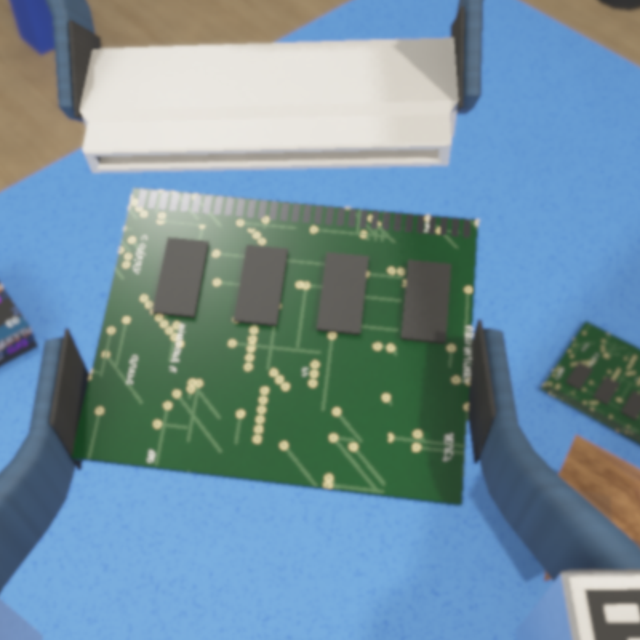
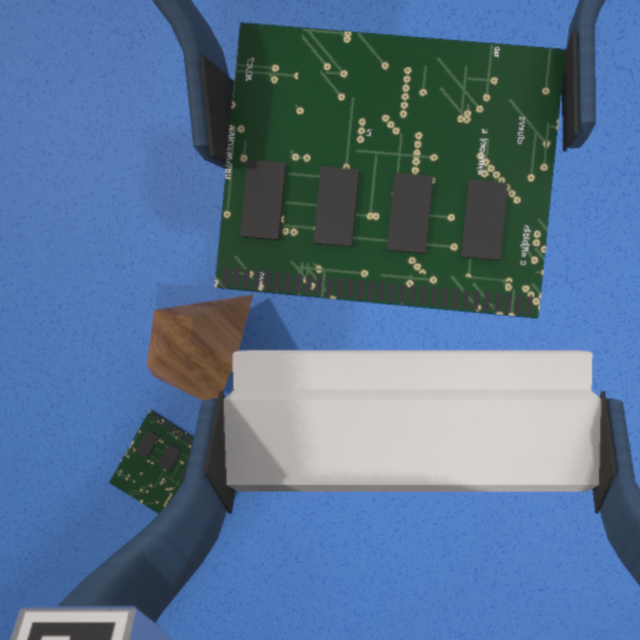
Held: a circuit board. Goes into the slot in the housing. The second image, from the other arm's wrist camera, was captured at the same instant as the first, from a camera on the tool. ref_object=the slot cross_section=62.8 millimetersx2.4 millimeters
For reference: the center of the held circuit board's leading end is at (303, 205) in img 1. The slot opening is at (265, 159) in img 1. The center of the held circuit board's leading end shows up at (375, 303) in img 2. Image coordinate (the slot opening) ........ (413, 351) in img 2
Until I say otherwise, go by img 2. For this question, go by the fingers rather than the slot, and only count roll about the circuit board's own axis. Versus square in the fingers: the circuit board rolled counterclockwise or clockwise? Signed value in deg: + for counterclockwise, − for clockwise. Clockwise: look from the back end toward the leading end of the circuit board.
1
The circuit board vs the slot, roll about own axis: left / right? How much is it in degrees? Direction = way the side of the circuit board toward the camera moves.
2 deg left
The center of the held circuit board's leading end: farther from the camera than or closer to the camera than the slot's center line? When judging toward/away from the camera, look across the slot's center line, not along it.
farther
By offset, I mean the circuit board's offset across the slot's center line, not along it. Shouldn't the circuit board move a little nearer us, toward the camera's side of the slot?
Yes
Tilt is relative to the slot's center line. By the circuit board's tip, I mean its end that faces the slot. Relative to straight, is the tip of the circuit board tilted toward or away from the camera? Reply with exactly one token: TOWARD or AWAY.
TOWARD
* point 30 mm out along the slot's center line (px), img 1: (255, 298)
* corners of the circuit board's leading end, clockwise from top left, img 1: (139, 187), (473, 218), (471, 222), (141, 192)
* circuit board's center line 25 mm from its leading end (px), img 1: (284, 332)
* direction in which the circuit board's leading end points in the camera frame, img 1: [0.13, -0.92, 0.36]
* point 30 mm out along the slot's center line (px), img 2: (412, 187)
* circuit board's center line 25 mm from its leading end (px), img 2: (388, 172)
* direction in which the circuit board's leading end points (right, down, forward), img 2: [-0.10, 0.99, 0.01]
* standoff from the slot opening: 9.0 mm
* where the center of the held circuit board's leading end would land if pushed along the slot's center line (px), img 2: (376, 350)
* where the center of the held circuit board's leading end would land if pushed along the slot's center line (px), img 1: (304, 166)
